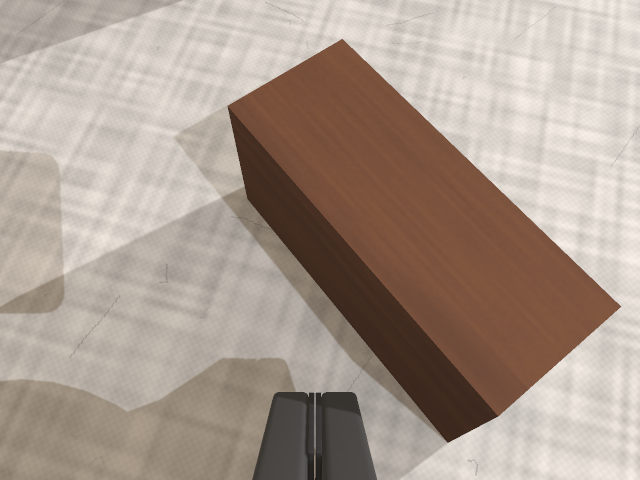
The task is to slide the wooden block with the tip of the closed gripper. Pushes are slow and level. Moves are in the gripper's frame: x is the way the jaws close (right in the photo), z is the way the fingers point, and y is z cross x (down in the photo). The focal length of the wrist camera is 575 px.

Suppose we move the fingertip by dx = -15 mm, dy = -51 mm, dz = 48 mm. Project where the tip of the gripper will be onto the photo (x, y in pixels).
(252, 133)

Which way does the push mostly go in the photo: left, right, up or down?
up

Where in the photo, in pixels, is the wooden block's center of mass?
(395, 241)

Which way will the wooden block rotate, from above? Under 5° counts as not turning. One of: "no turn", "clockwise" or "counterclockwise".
clockwise

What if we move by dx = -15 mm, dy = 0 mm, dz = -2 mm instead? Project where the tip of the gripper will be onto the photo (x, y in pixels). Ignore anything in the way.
(231, 455)

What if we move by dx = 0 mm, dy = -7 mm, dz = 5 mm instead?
(314, 397)
